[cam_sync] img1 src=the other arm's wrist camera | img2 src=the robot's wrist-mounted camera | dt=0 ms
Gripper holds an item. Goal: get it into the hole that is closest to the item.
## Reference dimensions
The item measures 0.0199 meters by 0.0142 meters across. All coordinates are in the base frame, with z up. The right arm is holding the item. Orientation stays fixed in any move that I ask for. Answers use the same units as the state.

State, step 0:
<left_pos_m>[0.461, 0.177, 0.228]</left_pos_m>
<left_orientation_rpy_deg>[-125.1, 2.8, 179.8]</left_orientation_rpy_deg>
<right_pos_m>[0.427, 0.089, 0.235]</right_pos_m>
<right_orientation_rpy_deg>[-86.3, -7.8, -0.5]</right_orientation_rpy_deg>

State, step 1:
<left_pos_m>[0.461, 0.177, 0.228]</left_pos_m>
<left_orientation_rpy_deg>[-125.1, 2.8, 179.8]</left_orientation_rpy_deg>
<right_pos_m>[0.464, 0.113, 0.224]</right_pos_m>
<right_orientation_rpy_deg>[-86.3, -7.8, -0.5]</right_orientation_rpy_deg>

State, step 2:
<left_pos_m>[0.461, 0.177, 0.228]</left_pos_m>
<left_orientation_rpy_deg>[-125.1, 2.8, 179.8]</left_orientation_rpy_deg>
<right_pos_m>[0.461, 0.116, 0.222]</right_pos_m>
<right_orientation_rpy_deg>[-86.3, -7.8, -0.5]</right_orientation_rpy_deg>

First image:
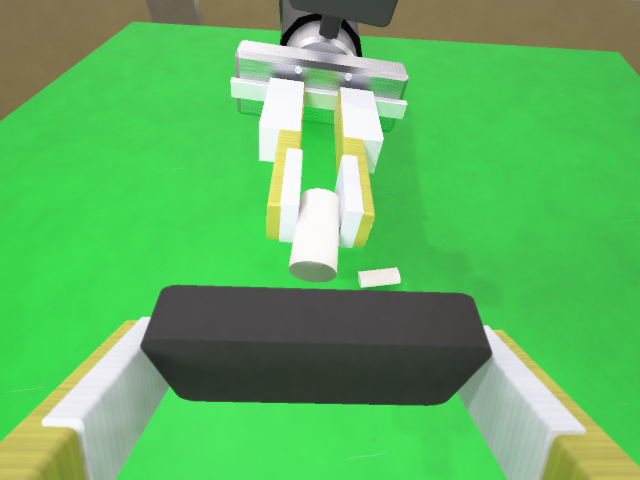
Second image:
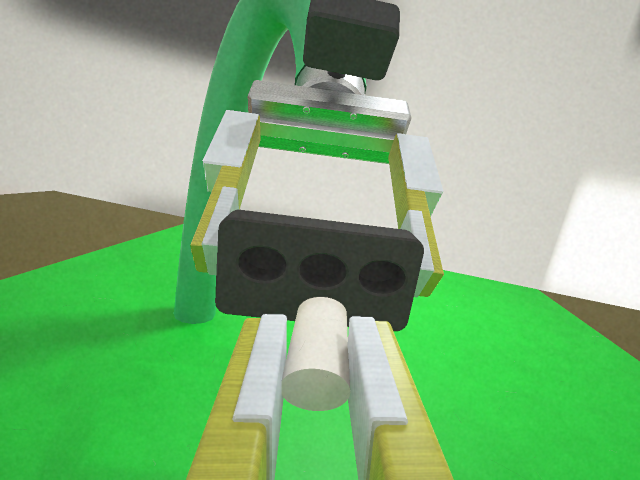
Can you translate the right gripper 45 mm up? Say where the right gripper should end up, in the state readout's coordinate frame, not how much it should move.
[0.461, 0.116, 0.267]
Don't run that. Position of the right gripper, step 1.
[0.464, 0.113, 0.224]
